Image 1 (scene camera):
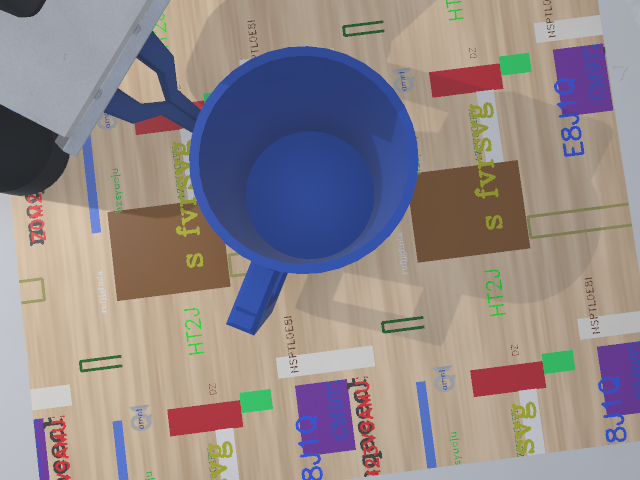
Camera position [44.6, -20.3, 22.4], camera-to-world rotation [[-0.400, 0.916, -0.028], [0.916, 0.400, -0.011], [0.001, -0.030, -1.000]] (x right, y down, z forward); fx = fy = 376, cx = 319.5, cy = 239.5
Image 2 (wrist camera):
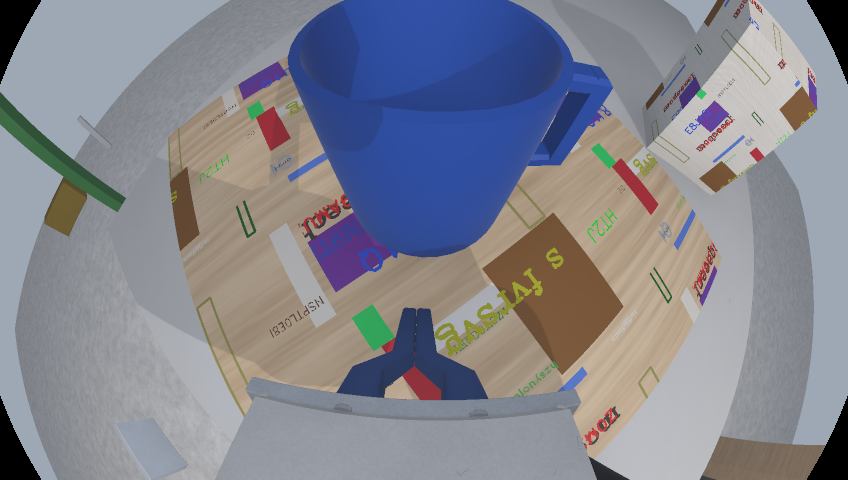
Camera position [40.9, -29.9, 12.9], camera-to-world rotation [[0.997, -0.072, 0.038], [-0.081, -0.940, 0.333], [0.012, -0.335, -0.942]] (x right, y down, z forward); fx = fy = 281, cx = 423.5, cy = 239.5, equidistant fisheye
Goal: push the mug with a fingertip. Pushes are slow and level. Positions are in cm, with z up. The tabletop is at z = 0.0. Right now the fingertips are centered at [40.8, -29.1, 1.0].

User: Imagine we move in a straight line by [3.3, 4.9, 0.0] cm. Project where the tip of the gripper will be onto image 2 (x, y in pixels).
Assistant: [478, 206]

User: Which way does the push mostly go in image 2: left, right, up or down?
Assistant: up

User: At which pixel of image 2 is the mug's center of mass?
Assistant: [442, 135]

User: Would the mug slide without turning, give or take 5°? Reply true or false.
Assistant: false

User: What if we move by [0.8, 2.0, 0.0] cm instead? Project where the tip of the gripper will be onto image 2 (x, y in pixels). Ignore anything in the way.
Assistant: [430, 269]
